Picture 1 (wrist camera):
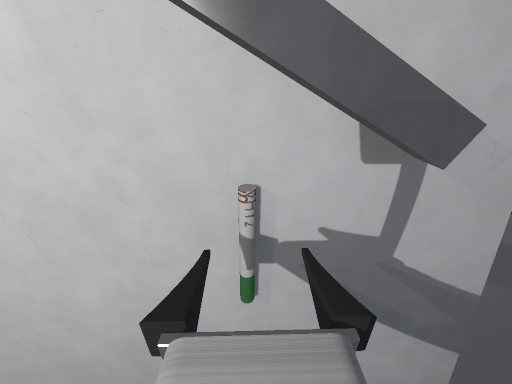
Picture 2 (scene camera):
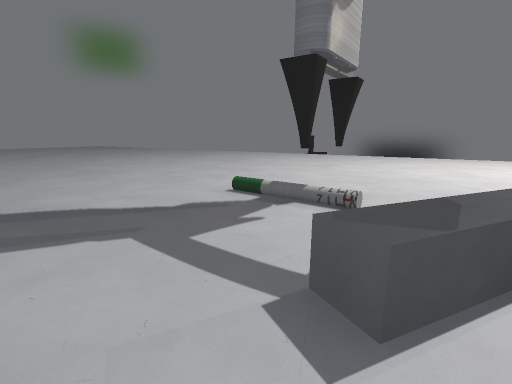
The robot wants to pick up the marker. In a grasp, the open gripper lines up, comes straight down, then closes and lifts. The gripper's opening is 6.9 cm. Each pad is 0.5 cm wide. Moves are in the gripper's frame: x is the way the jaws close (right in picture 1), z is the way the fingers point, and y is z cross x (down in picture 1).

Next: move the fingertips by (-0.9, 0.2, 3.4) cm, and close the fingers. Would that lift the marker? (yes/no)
no
